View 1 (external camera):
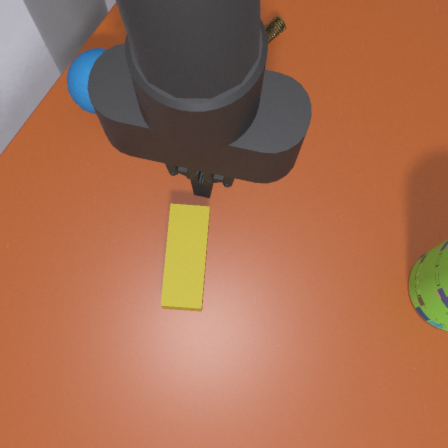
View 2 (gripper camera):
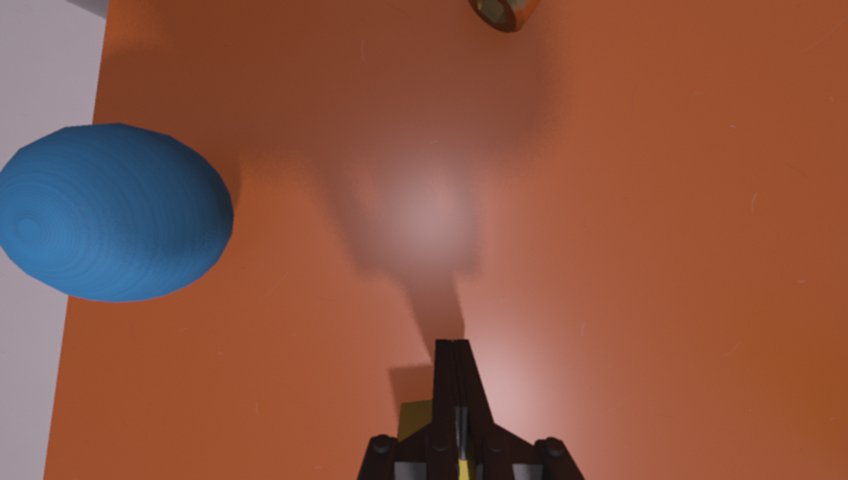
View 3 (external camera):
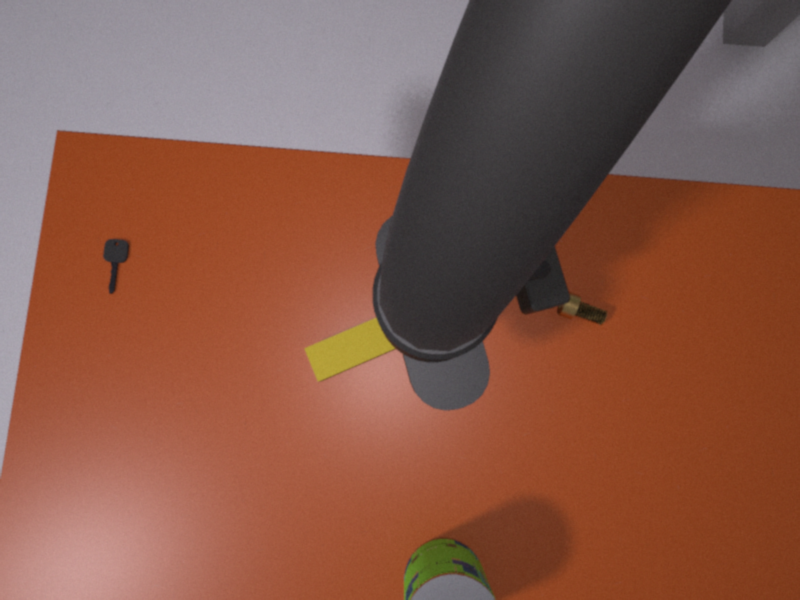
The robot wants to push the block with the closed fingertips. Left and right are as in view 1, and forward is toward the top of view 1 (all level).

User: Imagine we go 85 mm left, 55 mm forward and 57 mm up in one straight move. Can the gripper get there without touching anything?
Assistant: Yes
